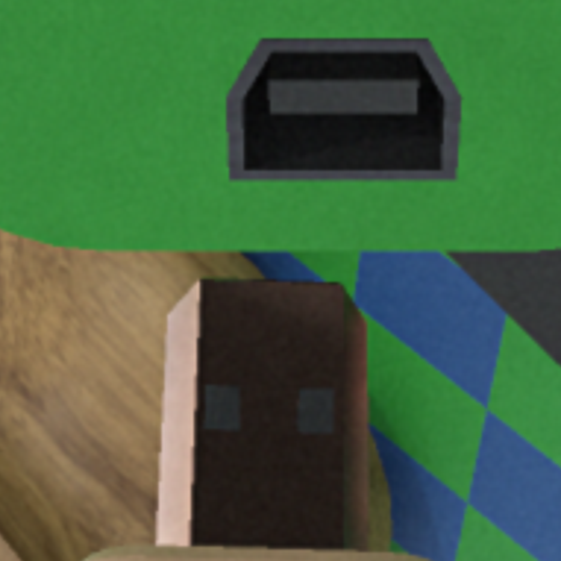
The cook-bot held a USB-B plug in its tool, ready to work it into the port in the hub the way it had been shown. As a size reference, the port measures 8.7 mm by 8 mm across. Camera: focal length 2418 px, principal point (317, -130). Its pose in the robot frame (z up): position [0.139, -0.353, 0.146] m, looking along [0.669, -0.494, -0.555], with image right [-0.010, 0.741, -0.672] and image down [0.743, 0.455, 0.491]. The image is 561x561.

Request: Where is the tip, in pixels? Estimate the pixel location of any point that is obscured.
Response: (266, 321)

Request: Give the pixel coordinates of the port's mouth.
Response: (343, 111)

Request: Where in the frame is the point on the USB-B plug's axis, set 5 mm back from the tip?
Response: (264, 436)

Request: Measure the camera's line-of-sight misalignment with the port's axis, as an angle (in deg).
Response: 50°

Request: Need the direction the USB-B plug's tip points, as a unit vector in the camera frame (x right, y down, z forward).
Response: [0.00, -0.77, 0.63]

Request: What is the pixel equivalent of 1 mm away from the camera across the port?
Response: 14.9

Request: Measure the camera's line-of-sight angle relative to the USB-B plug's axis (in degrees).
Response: 61°

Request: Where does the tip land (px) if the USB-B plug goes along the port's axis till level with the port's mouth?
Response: (270, 126)

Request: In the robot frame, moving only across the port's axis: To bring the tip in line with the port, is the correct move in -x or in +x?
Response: -x

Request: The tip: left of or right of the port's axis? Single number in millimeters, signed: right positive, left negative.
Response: -3.2

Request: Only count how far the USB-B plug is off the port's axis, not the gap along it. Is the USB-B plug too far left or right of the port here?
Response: left

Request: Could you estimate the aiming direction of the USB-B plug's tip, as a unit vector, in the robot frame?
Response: [-0.15, -0.66, -0.73]

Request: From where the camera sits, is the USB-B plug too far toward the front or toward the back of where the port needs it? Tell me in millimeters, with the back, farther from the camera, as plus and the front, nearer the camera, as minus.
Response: +1.0 mm

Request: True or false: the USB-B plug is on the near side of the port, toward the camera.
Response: False

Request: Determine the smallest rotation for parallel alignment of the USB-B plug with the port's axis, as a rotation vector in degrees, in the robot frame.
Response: [0, -4, 4]

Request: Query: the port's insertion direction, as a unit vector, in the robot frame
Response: [-0.05, -0.67, -0.74]

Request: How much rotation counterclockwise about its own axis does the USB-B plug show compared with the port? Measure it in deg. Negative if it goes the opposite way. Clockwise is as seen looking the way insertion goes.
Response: -4

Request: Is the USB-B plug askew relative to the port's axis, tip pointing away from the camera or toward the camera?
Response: toward

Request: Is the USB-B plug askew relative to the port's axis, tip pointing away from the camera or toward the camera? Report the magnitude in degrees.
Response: toward, 6°
